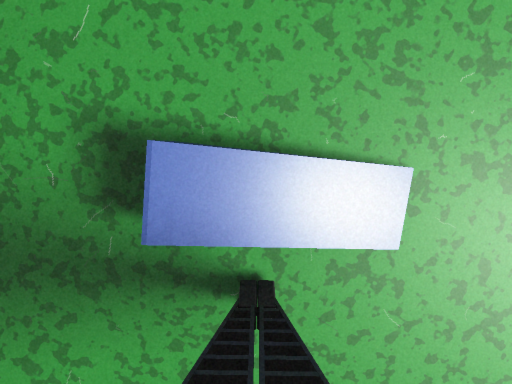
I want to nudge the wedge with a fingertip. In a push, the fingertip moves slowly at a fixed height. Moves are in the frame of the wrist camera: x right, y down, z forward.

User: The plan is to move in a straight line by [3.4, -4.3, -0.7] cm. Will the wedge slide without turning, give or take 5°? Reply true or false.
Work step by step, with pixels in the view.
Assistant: The push goes from [257, 291] to [326, 208].
In the view, it goes mostly up.
The center of mass is at [253, 195].
The push's line passes right of the center of mass.
Pushing up, right of the center of mass, turns it counterclockwise.
Answer: false
